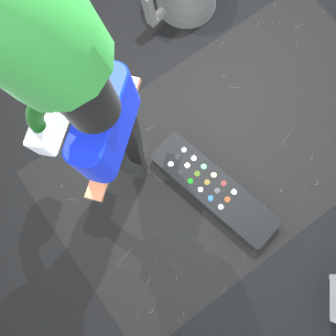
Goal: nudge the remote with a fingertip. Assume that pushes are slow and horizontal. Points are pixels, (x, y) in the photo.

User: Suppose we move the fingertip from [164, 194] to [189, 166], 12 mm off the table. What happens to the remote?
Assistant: It slides, and turns clockwise by about 20° (seen from above).
